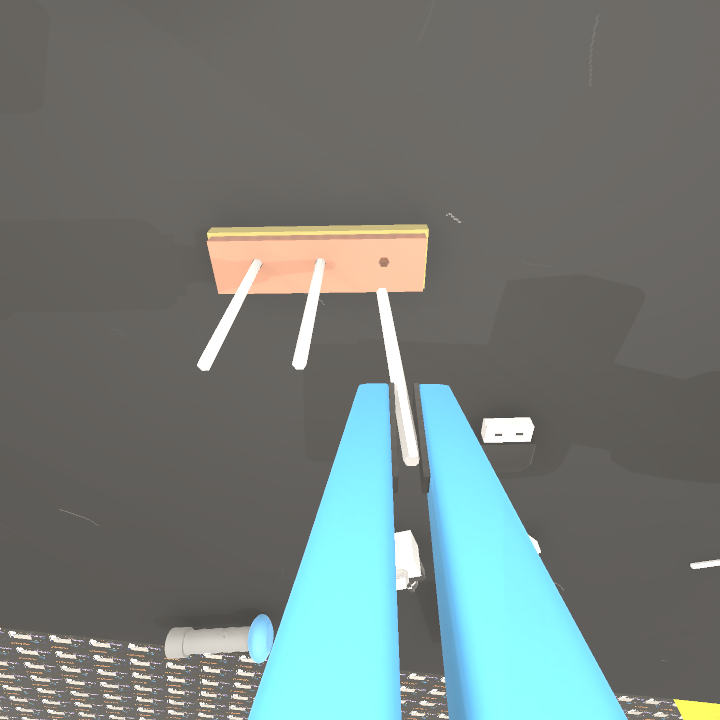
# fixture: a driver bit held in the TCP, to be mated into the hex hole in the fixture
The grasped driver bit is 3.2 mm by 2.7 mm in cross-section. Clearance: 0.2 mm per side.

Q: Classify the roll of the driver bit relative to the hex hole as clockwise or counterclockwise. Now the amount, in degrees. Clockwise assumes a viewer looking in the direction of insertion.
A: Clockwise, 6°
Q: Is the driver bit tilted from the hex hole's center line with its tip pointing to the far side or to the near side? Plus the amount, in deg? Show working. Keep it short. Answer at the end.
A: Tip at x=381, y=291
50 mm back along its center line: x=404, y=416
If it were straight, that would be at x=391, y=409
The difference has a component of 8.4 px to the far side
At about 3.96 px/mm, that's 8.4 / 3.96 = 2.1 mm
Its rear end leans asin(2.1 / 50) = 2° that way, so its tip points to the near side
Final answer: Near side, 2°
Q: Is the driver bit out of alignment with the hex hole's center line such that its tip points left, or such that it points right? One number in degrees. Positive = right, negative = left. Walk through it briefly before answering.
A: Tip at x=381, y=291
50 mm back along its center line: x=404, y=416
If it were straight, that would be at x=391, y=409
The difference has a component of 11.9 px right
At about 5.32 px/mm, that's 11.9 / 5.32 = 2.2 mm
Its rear end leans asin(2.2 / 50) = 3° that way, so its tip points left
Final answer: -3
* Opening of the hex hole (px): x=383, y=262
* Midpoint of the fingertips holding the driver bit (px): x=403, y=390
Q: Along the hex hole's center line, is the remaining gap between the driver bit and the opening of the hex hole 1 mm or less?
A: No
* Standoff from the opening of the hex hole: 21.8 mm
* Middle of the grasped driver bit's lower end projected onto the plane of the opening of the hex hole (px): x=379, y=262
